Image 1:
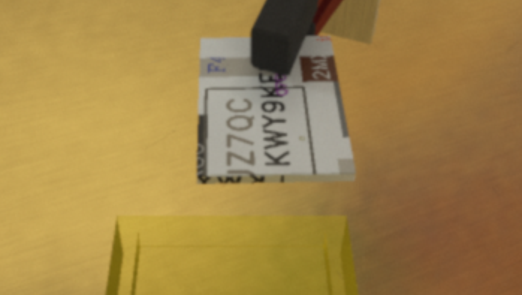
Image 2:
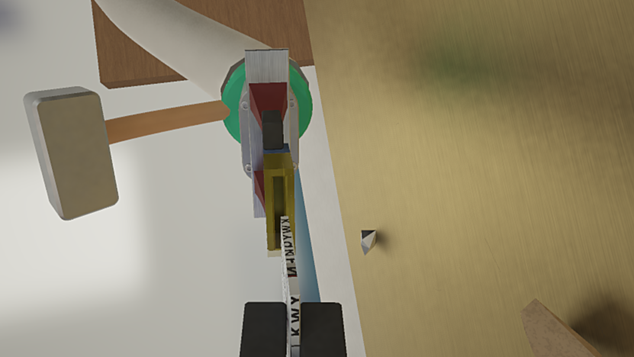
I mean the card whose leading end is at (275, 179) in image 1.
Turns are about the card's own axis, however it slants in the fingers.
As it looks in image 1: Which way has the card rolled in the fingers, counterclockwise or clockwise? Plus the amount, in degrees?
0°
